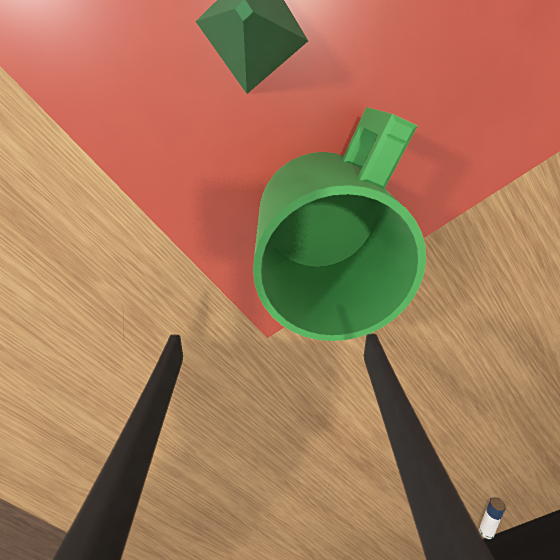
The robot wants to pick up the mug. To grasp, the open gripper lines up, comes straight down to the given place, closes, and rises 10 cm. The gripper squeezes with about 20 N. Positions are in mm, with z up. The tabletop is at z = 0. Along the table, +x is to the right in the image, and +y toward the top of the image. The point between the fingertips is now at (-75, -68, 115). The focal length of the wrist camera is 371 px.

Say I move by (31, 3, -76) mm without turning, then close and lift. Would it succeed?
No.

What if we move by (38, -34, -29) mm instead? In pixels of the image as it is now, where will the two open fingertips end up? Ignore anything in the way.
(281, 363) and (421, 362)

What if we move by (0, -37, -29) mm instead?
(203, 369) and (344, 368)

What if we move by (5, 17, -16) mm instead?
(197, 287) and (373, 287)

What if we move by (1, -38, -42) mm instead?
(210, 354) and (341, 353)

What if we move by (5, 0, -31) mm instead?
(208, 303) and (361, 303)

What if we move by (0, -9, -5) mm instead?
(187, 357) and (359, 356)

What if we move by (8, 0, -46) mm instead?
(219, 286) and (360, 286)

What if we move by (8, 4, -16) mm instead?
(207, 312) and (376, 312)
